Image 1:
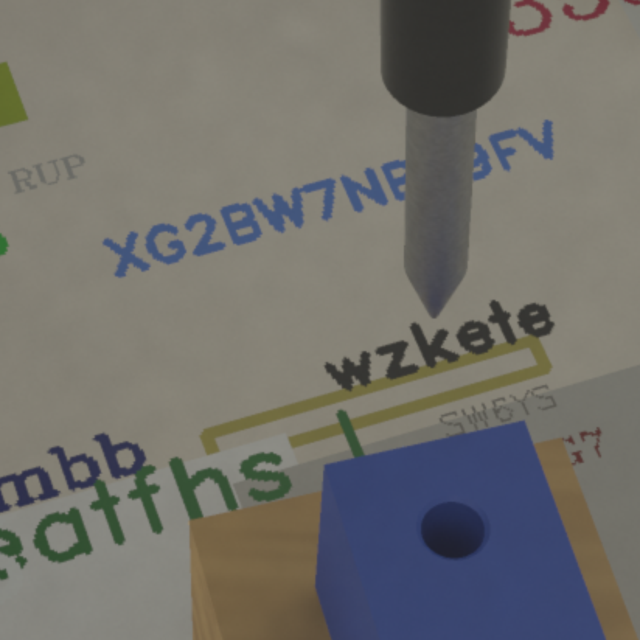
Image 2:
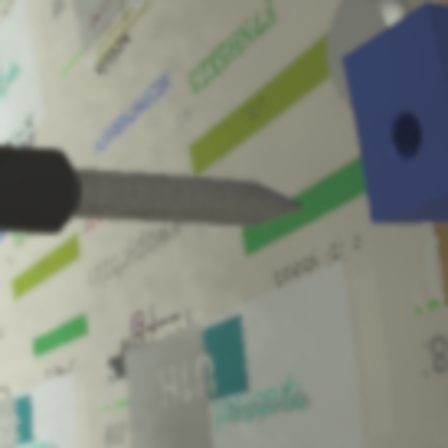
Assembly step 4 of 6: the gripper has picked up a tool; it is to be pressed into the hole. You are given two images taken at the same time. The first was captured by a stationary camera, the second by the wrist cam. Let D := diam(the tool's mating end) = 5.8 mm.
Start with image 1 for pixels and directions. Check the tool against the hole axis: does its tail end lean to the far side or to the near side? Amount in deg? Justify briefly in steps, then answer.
If it were straight, the tool would be seen about 34° from end-on
It's seen about 31° from end-on
Its tail end leans 34 - 31 = 3° to the near side, so its tip points to the far side
Answer: 3° to the near side
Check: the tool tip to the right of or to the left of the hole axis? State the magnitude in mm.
5.3 mm left
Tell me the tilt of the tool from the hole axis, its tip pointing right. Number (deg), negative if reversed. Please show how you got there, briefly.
Tip at (433, 314)
30 mm back along its center line: (440, 125)
If it were straight, that would be at (463, 112)
The difference has a component of 19.6 px left
At about 12.01 px/mm, that's 19.6 / 12.01 = 1.6 mm
Its tail end leans asin(1.6 / 30) = 3° that way, so its tip points right
Answer: 3
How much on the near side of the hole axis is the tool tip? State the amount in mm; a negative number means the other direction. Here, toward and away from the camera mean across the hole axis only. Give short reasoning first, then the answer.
Image 1: tip at (433, 314), hole at (453, 527)
Image 2: tip at (300, 206), hole at (404, 135)
Let g be the gap along the axis, d the offset away from image 1's camera, and s the offset to the right in image 1
s ≈ -5.3 mm
In image 1 it looks 19.6 mm out along the axis: 0.49 g + 0.87 d + 0.02 s = 19.6
In image 2 it looks 14.2 mm out along the axis: 0.72 g + 0.07 d + 0.69 s = 14.2
Solving: g = 23.9 mm, d = 9.2 mm
Answer: -9.2
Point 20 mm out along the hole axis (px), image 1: (471, 426)
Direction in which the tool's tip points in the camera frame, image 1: [0.04, 0.44, 0.90]
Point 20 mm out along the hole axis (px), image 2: (305, 130)
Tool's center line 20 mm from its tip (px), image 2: (181, 199)
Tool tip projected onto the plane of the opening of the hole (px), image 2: (420, 206)
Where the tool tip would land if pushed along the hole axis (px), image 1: (415, 442)
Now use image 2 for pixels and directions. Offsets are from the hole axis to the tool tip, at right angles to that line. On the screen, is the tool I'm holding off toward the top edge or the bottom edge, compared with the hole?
bottom
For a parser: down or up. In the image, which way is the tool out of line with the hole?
down
